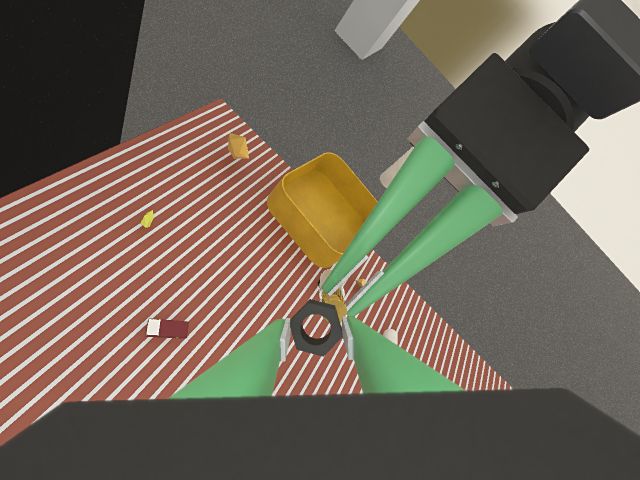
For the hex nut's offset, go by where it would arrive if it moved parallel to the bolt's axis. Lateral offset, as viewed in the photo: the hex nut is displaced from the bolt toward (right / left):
Left
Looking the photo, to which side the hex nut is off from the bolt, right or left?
Left
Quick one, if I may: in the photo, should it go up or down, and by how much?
Up, 4.3 mm
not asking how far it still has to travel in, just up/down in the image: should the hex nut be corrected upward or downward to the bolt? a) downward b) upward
b
